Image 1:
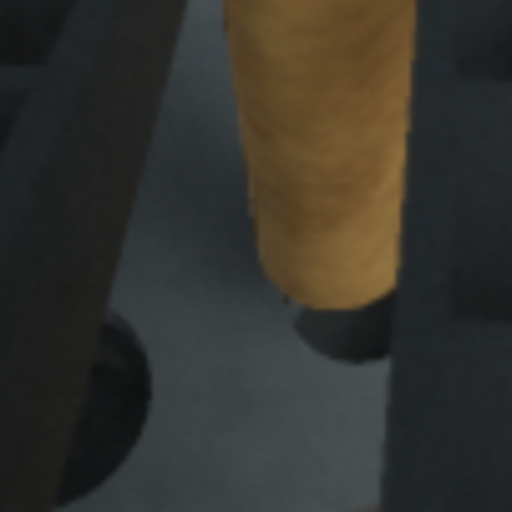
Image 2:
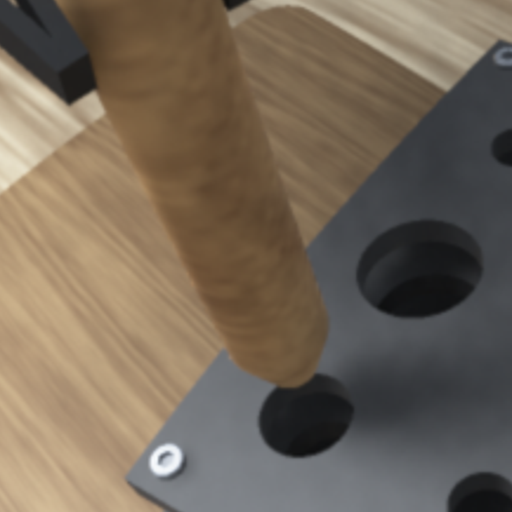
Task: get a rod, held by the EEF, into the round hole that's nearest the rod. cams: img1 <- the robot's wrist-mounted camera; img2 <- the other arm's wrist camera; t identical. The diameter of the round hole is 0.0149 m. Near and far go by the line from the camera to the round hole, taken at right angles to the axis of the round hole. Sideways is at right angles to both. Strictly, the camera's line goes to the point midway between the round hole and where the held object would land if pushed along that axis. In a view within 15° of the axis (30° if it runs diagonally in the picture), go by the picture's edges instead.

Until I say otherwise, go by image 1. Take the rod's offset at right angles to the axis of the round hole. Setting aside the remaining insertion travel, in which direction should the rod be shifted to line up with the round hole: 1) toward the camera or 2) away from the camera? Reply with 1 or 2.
2

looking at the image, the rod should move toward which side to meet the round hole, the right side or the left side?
the right side
